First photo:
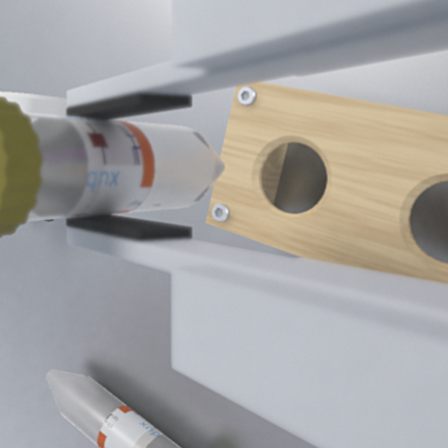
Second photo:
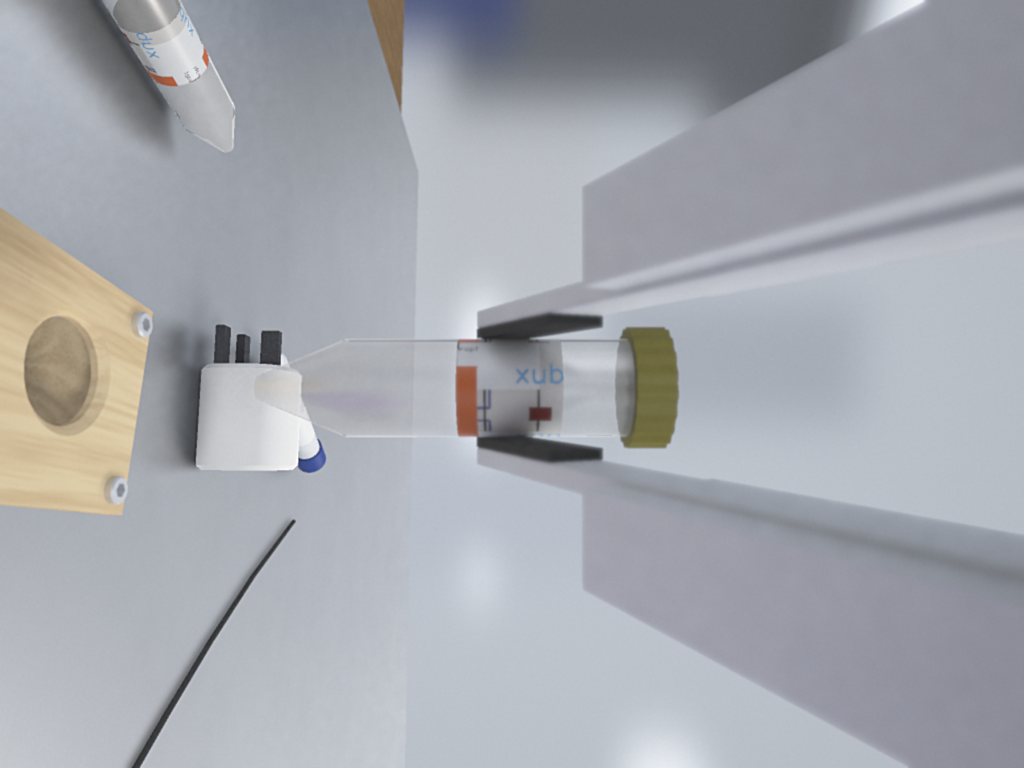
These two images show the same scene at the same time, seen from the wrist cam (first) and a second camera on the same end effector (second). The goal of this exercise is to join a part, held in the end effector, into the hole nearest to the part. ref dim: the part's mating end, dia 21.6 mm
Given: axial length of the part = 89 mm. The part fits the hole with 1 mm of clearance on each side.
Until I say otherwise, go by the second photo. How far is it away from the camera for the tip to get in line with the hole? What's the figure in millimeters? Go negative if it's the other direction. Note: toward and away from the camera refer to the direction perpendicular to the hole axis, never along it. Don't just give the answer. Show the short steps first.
The second photo: tip at [258, 387], hole at [71, 371]
The first photo: tip at [216, 167], hole at [289, 178]
Let g be the gap along the axis, d the offset away from the second photo's camera, and s the offset downward in the second photo
s ≈ 3.3 mm
In the second photo it looks 34.1 mm out along the axis: 0.83 g + 0.55 d - 0.01 s = 34.1
In the first photo it looks 20.0 mm out along the axis: 0.42 g + 0.91 d - 0.01 s = 20.0
Solving: g = 38.2 mm, d = 4.4 mm
Final answer: -4.4
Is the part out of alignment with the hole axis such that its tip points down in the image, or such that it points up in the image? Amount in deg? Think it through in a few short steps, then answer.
Tip at [258, 387]
50 mm back along its center line: [485, 387]
If it were straight, that would be at [485, 389]
The difference has a component of 2.2 px up in the image
At about 4.51 px/mm, that's 2.2 / 4.51 = 0.5 mm
Its tail end leans asin(0.5 / 50) = 1° that way, so its tip points down in the image
Final answer: down, 1°
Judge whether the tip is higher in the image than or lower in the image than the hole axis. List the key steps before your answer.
Tip at [258, 387], hole at [71, 371]
Gap along the axis ≈ 38.0 mm
Pushed straight in, it lands at [85, 386]
Its miss has a component of 15.1 px down in the image
Scale that way ≈ 4.62 px/mm
Offset = 15.1 / 4.62 = 3.3 mm
Final answer: lower
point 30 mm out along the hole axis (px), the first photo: [244, 178]
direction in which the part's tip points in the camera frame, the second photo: [-1.00, 0.00, -0.01]
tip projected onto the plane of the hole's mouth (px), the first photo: [276, 168]
